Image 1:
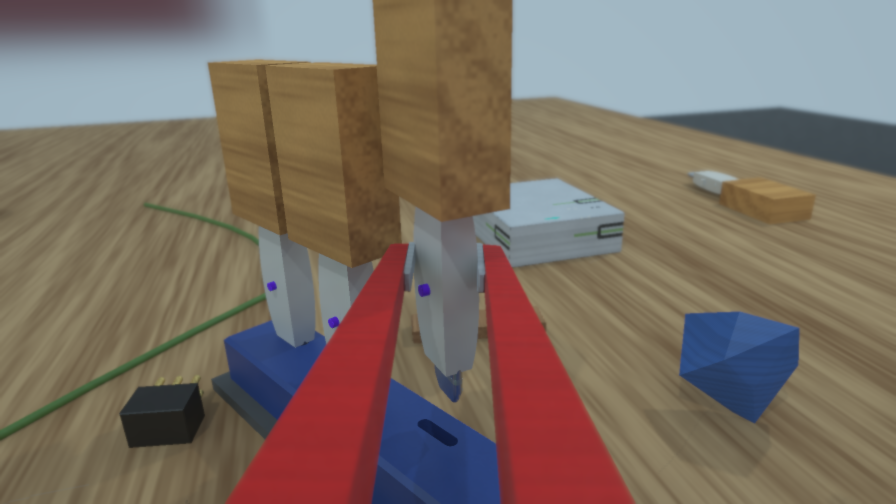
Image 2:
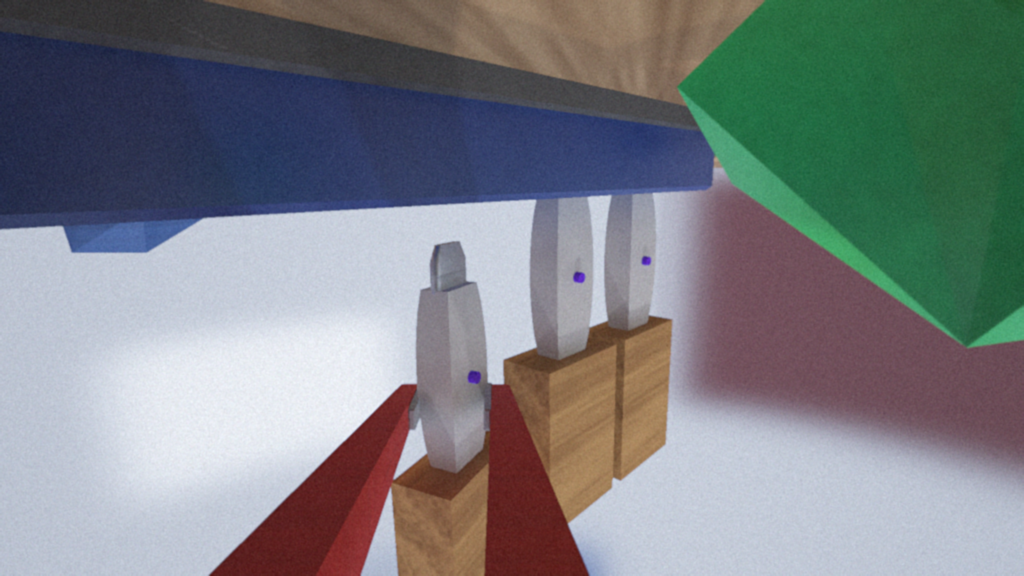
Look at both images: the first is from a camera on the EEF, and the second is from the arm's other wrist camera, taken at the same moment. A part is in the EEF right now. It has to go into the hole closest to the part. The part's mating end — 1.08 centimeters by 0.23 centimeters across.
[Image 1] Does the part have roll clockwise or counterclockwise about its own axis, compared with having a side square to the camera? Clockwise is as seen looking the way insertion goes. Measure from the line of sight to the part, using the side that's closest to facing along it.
counterclockwise
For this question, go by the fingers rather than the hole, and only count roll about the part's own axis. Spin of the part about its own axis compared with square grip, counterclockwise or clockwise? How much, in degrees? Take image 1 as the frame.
counterclockwise, 28°
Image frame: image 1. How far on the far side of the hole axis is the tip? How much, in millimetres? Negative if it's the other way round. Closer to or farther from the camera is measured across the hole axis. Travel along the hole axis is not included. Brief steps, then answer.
Image 1: tip at (448, 393), hole at (437, 432)
Image 2: tip at (447, 242), hole at (458, 200)
Let g be the gap along the axis, d the offset away from image 1's camera, and s the offset to the right in image 1
s ≈ 2.9 mm
In image 1 it looks 8.1 mm out along the axis: 0.78 g + 0.63 d - 0.01 s = 8.1
In image 2 it looks 7.9 mm out along the axis: 1.0 g - 0.03 d = 7.9
Solving: g = 8.0 mm, d = 3.0 mm
So: +3.0
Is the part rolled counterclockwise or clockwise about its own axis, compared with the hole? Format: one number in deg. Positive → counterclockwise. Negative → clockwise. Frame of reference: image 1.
-17
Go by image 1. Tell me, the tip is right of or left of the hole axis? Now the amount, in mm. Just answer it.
right, 2.9 mm
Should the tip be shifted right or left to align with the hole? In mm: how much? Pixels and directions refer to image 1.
left, 2.9 mm
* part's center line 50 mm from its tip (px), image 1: (442, 172)
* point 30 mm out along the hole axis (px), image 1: (432, 311)
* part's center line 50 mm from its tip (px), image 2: (458, 478)
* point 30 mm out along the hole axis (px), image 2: (465, 357)
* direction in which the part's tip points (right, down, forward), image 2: [-0.02, -0.98, -0.22]
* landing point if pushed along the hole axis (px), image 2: (445, 200)
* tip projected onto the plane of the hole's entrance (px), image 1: (449, 423)
